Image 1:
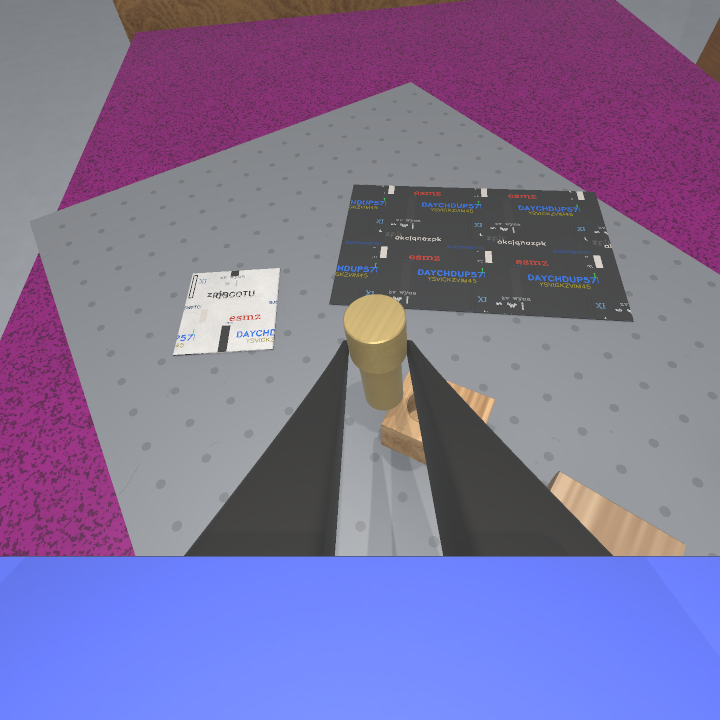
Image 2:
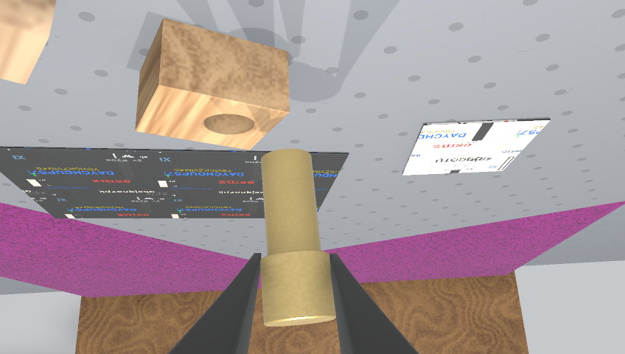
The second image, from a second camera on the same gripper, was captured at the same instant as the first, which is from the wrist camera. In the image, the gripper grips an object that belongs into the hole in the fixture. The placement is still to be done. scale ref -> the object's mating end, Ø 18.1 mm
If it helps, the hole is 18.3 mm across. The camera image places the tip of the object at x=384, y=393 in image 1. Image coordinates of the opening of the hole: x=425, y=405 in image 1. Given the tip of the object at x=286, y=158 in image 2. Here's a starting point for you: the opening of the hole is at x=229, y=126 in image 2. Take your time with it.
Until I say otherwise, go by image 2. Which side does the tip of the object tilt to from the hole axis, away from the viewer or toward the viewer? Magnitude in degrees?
0°

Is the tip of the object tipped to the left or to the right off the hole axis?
left

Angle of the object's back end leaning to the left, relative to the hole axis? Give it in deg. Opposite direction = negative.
-3

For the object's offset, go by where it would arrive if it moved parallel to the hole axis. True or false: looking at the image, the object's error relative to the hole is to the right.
True

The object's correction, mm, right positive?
-20.4 mm

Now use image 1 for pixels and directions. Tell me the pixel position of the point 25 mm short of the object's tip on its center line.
x=380, y=364

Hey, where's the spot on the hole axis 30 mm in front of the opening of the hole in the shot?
x=430, y=372

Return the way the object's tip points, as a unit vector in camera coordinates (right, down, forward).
[0.10, 0.57, 0.82]

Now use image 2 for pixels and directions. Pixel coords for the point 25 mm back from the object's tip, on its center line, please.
x=292, y=226

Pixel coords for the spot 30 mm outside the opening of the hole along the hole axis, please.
x=227, y=205

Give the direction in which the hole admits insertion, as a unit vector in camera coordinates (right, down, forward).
[-0.04, -0.94, 0.34]

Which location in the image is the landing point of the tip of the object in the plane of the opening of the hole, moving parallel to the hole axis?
x=285, y=124

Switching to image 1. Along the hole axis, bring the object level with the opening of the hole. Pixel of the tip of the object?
x=384, y=406

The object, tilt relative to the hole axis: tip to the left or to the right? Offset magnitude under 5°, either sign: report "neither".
neither

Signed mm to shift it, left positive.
-20.3 mm

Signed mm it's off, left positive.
20.3 mm

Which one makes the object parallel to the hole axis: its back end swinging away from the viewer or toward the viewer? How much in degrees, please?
away, 1°
